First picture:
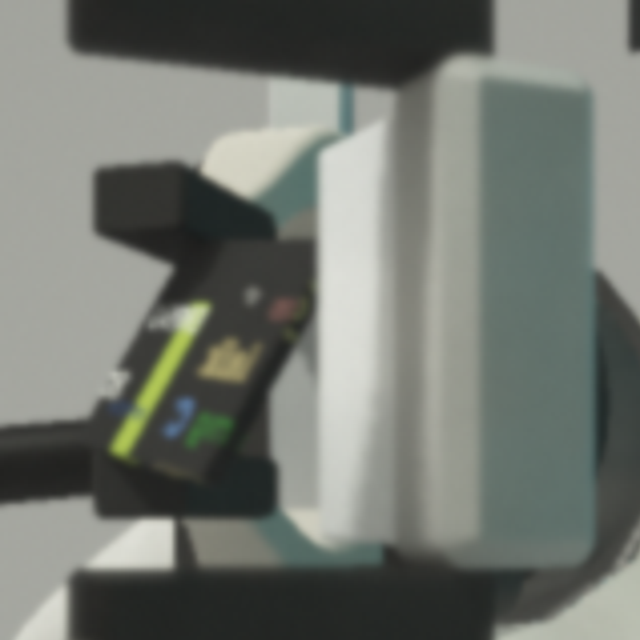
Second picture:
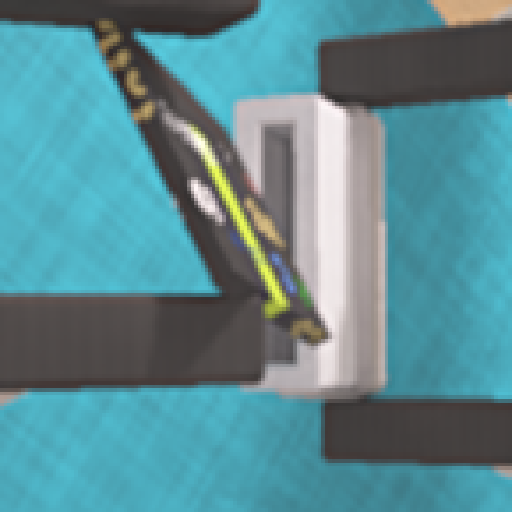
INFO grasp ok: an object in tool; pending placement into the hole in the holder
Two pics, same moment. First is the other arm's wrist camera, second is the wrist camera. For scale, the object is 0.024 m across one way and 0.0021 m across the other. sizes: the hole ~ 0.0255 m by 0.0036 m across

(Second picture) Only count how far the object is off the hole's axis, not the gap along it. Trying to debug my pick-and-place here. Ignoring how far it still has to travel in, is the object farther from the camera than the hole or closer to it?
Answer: Closer
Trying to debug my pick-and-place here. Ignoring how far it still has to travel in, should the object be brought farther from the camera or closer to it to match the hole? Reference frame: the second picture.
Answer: Farther
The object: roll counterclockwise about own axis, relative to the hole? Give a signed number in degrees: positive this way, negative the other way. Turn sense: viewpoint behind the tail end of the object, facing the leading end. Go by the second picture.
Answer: 28
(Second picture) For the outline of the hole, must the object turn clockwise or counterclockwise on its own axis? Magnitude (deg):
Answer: 28° clockwise
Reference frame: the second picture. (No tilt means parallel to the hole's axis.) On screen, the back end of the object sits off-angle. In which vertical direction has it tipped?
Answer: Up
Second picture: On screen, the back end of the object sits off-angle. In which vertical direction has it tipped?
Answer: Up
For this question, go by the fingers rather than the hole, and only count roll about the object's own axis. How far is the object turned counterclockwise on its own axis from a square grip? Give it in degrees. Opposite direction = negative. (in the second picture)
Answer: 28
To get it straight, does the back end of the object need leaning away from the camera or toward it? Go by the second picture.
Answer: Away from the camera
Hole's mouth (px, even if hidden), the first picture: (371, 348)
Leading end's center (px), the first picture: (276, 362)
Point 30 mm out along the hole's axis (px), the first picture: (233, 378)
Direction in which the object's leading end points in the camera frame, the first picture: [0.49, 0.14, -0.86]
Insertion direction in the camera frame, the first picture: [0.43, 0.00, -0.90]
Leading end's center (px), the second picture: (268, 235)
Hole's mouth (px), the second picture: (277, 243)
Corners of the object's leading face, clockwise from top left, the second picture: (208, 138), (226, 127), (333, 338), (313, 348)
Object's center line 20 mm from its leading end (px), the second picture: (206, 183)
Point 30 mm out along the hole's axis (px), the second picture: (165, 219)
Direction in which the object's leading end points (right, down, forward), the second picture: [0.34, 0.16, 0.93]
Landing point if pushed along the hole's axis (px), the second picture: (305, 243)
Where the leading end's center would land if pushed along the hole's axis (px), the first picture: (335, 348)
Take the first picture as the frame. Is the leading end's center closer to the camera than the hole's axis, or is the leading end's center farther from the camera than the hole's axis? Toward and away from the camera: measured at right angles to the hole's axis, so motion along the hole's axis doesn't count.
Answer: Closer
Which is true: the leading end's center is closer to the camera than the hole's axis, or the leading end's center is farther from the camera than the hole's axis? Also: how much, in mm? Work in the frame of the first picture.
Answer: 3 mm closer
